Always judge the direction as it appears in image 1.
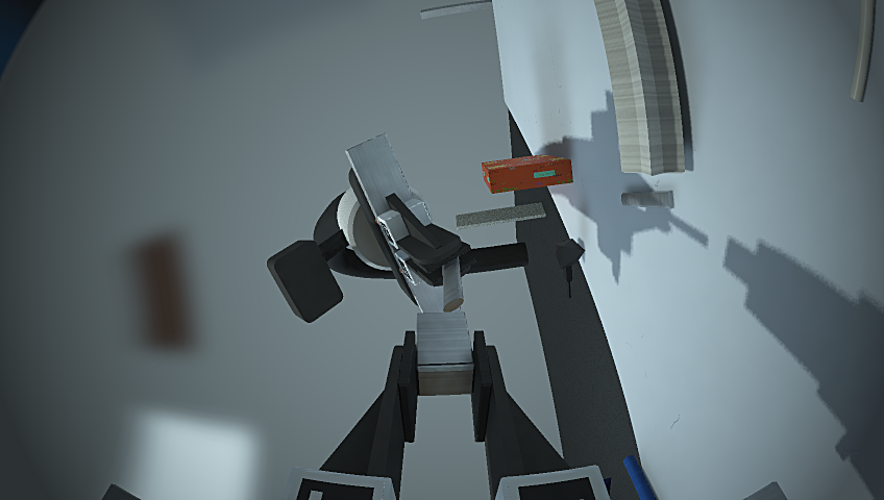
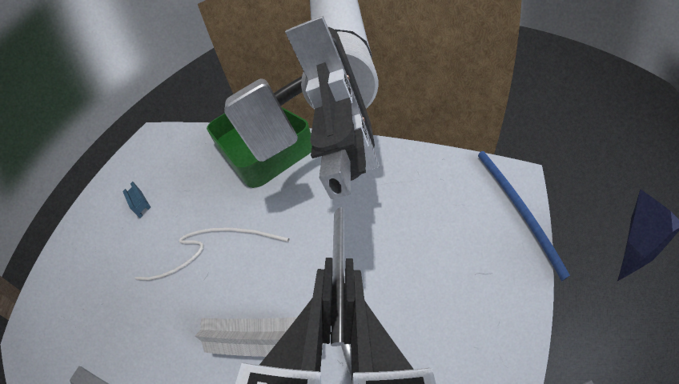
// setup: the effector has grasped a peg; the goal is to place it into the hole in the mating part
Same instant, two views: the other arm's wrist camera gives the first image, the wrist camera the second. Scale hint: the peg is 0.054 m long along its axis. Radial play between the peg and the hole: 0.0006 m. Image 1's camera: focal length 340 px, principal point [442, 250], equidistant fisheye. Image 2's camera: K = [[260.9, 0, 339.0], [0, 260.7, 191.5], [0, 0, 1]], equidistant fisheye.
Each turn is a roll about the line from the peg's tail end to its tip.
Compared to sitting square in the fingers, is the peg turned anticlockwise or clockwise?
Anticlockwise
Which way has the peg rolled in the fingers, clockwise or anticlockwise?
Anticlockwise
